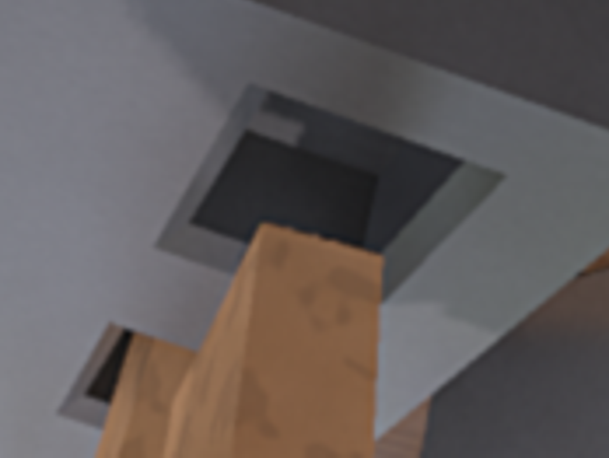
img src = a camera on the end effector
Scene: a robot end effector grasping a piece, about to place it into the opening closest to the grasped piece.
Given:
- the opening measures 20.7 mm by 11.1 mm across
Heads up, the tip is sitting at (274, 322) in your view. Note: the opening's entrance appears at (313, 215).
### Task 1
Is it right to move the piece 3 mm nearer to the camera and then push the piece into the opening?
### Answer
No. Swing the piece's back end 7° to the left and 16° further from the camera, pivoting on its tip. Then make that move, and push it straight in.

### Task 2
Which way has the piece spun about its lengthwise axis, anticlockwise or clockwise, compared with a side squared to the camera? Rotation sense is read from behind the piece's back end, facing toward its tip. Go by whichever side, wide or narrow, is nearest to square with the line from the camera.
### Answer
Clockwise

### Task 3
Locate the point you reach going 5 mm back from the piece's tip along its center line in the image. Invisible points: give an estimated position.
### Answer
(264, 408)

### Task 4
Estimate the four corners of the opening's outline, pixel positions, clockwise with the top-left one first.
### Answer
(268, 104), (470, 176), (350, 305), (180, 247)

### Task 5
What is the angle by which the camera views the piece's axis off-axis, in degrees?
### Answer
54°

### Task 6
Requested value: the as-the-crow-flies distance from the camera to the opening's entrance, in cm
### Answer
8.7 cm

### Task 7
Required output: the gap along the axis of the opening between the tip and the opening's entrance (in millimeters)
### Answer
5 mm

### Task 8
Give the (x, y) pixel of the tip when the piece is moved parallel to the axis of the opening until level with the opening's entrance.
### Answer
(296, 236)

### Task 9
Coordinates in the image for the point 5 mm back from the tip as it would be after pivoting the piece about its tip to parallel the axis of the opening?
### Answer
(250, 418)
